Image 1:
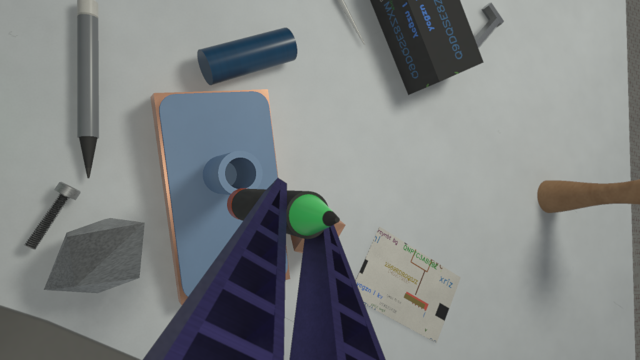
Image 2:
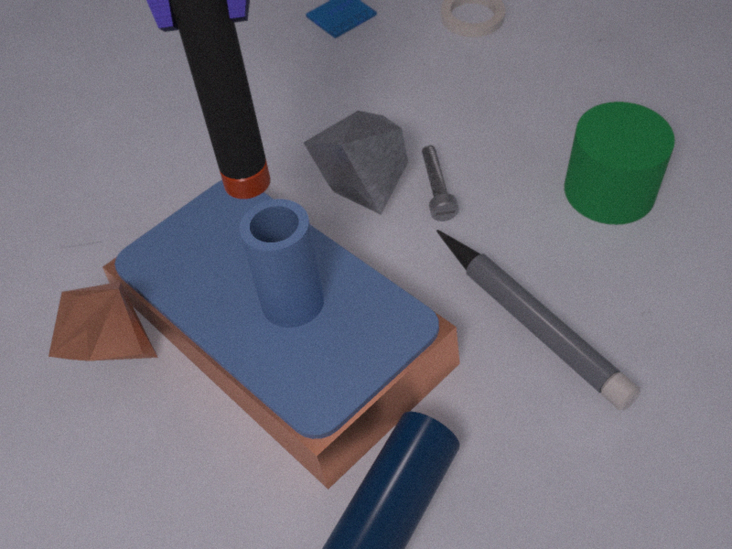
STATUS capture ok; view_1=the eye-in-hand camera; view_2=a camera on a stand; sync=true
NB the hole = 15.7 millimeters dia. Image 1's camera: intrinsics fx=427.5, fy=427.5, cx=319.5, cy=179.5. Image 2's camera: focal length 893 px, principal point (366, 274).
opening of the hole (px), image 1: (240, 173)
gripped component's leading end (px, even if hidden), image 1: (242, 204)
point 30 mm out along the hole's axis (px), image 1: (259, 171)
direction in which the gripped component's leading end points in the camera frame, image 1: [-0.43, 0.01, 0.90]
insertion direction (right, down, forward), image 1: [-0.43, 0.01, 0.90]
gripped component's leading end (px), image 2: (247, 184)
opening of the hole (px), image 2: (274, 224)
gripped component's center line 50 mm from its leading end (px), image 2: (214, 56)
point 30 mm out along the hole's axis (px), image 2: (257, 154)
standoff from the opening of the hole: 6 mm
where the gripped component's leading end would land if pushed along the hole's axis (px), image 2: (251, 198)
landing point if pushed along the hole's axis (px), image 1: (238, 203)
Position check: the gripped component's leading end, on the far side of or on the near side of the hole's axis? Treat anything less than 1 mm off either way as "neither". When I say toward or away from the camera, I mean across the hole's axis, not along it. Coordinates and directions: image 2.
far side
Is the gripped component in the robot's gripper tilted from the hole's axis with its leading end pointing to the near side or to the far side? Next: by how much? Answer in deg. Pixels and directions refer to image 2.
0°
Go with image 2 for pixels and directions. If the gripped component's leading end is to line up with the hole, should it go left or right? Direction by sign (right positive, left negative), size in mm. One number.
5
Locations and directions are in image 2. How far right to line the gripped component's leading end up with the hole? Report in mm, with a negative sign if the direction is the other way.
5
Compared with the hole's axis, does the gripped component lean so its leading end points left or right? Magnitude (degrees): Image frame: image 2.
0°
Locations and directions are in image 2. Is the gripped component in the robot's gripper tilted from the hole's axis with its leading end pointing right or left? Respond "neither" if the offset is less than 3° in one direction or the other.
neither
